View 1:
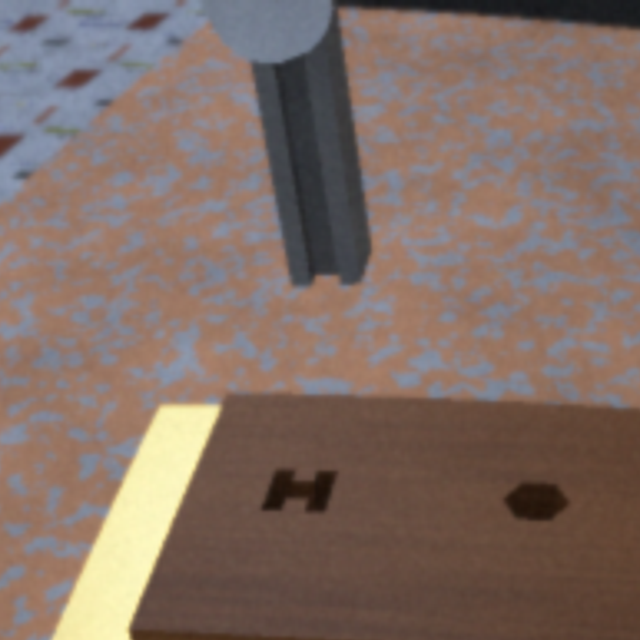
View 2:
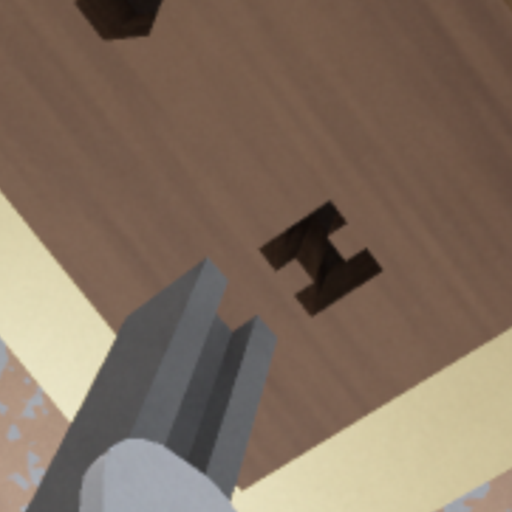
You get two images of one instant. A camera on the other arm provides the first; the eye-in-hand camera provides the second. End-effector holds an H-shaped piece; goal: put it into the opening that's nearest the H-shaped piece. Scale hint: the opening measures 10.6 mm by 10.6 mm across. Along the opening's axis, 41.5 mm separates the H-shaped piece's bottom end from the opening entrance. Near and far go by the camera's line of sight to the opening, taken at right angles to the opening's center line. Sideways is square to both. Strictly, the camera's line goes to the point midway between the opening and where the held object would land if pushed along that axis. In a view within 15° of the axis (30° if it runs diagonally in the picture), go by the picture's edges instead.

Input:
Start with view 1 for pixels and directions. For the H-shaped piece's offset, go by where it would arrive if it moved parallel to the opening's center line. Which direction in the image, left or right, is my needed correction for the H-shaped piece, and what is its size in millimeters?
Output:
Left, 9.2 mm
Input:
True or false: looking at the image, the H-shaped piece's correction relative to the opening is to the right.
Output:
False
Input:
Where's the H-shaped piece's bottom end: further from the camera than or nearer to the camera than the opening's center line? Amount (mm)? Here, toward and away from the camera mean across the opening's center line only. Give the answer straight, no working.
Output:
2.1 mm nearer
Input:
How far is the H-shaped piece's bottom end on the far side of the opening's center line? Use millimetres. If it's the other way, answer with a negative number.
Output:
-2.1
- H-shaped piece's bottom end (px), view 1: (332, 267)
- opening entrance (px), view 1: (300, 490)
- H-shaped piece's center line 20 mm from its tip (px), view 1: (312, 144)
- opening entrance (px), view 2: (320, 259)
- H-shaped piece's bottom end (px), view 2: (201, 327)
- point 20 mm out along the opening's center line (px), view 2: (298, 320)
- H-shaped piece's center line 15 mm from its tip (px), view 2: (172, 398)
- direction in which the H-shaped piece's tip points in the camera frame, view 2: [0.20, -0.41, 0.89]
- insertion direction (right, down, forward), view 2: [0.23, -0.37, 0.90]
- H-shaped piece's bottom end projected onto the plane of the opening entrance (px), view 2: (268, 199)
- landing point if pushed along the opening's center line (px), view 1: (357, 489)
